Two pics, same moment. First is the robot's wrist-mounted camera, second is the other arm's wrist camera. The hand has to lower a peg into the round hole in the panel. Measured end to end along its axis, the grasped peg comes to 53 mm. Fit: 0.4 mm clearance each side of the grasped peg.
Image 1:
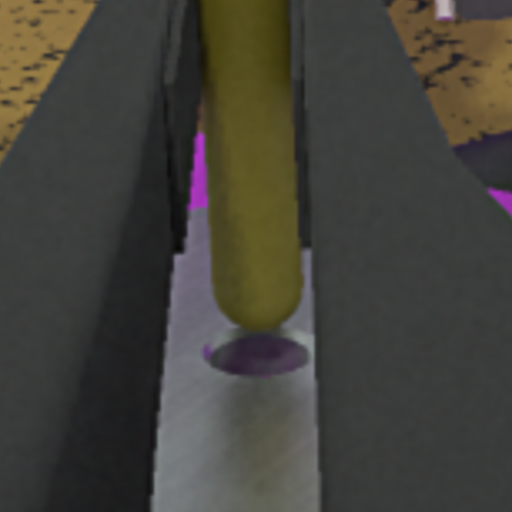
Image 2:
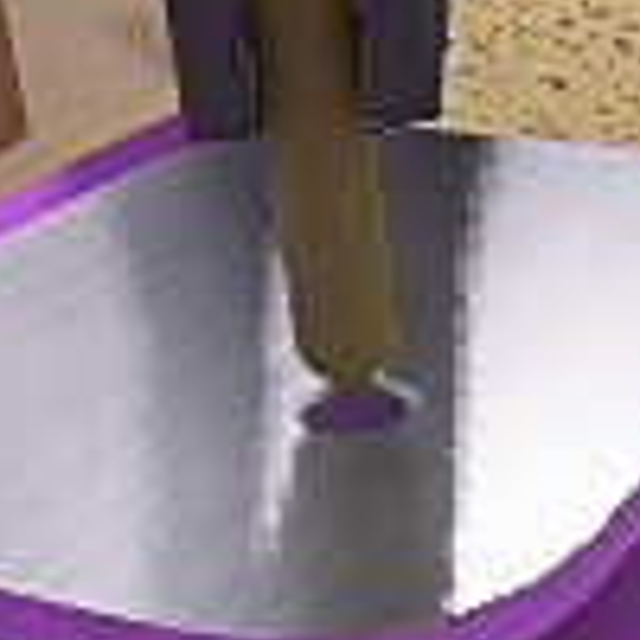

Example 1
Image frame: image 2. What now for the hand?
It's lined up and straight, so push it straight in.
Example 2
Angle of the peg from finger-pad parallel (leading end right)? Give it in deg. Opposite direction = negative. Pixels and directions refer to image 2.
0.0
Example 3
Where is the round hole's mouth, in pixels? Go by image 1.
(259, 350)
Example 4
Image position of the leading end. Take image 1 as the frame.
(259, 326)
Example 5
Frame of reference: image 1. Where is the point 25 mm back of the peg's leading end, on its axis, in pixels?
(245, 48)
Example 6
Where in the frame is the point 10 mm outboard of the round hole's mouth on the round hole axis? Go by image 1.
(254, 242)
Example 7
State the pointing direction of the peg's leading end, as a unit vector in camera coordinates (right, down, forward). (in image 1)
[0.06, 0.97, 0.25]
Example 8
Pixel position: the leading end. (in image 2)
(350, 379)
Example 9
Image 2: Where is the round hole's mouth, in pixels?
(355, 405)
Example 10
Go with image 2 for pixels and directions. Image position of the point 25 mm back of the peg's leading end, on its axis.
(309, 66)
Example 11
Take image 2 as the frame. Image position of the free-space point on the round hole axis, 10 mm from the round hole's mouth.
(339, 287)
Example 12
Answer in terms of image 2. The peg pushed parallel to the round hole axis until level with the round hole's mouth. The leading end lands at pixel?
(353, 405)
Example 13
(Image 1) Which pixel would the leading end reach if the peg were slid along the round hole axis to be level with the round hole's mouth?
(261, 350)
